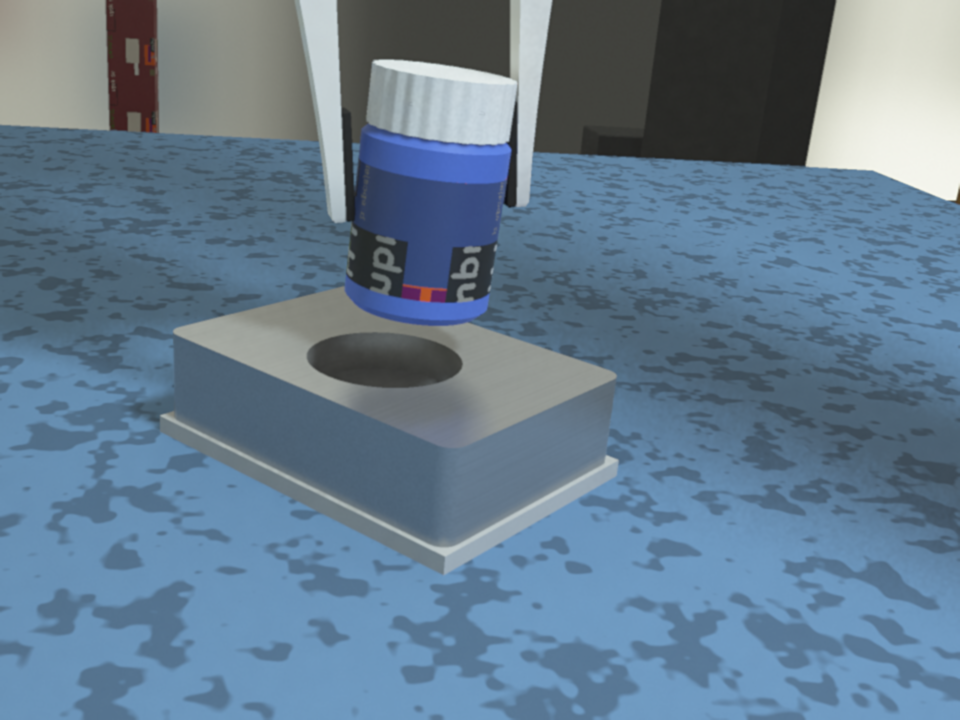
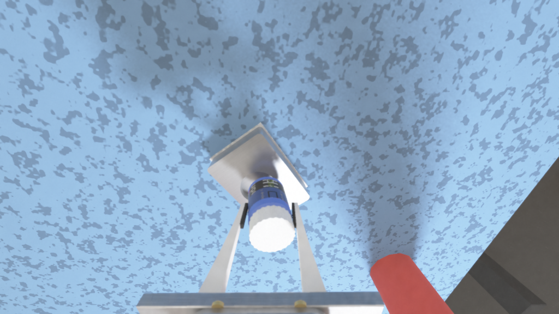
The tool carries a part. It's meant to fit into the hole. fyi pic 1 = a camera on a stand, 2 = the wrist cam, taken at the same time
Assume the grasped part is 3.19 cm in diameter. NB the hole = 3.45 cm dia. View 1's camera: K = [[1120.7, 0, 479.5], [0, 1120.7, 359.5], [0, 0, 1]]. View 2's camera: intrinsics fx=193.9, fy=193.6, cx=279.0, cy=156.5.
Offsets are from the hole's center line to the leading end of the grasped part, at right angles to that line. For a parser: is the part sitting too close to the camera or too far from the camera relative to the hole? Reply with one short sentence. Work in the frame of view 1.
It is too far from the camera.

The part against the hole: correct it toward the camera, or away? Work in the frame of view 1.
toward the camera

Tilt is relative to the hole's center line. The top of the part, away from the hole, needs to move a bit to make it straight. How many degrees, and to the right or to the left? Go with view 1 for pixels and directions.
3° to the left

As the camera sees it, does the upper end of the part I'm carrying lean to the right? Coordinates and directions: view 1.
Yes
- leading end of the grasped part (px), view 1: (415, 305)
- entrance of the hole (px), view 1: (385, 358)
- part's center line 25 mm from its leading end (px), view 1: (429, 194)
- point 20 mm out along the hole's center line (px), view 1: (390, 271)
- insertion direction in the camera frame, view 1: [-0.08, 0.93, 0.35]
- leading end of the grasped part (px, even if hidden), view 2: (266, 191)
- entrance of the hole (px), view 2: (258, 187)
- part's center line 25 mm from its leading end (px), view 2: (268, 209)
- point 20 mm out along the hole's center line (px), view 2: (258, 201)
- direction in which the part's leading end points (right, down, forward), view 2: [-0.14, -0.41, 0.90]
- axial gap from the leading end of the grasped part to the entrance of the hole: 11.0 mm
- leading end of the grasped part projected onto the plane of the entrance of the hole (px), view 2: (266, 184)
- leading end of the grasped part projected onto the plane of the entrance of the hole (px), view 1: (412, 351)

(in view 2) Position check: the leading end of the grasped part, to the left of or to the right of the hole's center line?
right

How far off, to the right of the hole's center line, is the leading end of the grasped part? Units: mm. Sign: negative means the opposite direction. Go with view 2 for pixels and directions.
7.0
